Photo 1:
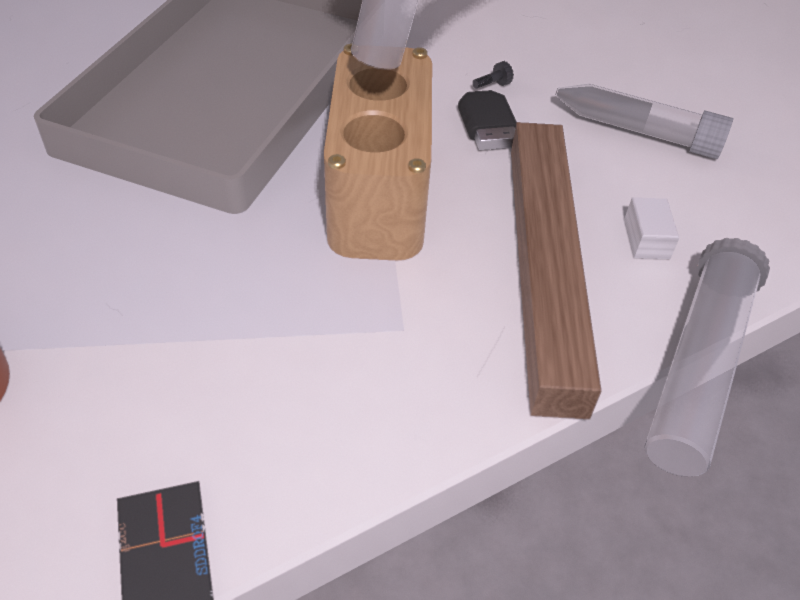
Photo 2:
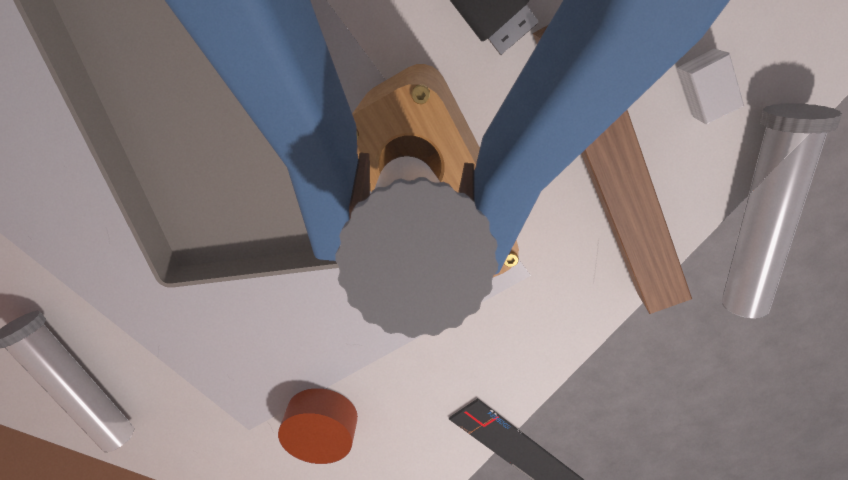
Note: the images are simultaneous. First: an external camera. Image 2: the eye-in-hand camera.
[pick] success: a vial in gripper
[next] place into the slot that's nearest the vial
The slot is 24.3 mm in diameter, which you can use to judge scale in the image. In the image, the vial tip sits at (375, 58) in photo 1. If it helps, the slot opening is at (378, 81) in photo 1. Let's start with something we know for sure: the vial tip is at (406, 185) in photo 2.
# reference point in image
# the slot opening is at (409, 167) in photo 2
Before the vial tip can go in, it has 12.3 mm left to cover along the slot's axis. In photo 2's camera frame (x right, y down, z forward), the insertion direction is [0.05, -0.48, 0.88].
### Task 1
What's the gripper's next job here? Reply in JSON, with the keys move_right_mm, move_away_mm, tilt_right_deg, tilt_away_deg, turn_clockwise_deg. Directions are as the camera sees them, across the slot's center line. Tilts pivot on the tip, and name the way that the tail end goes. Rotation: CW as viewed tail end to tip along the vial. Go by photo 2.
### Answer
{"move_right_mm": -0.4, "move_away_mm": -2.4, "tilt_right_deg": -2, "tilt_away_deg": 16, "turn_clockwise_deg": 0}
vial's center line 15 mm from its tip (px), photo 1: (384, 23)
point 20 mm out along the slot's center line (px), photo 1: (379, 39)
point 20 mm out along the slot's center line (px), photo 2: (405, 187)
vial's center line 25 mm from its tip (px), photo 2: (408, 195)
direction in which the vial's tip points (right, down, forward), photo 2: [-0.05, -0.23, 0.97]
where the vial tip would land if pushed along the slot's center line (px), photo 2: (409, 173)
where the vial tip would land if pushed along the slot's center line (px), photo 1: (374, 84)
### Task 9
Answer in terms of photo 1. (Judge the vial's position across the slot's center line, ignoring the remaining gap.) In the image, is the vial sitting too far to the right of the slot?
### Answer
No
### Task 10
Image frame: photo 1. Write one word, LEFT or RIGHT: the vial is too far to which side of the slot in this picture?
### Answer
LEFT
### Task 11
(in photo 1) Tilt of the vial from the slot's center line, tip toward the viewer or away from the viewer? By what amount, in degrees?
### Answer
10 degrees toward
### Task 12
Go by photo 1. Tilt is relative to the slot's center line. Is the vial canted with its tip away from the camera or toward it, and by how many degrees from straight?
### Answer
Tip toward the camera, 10°
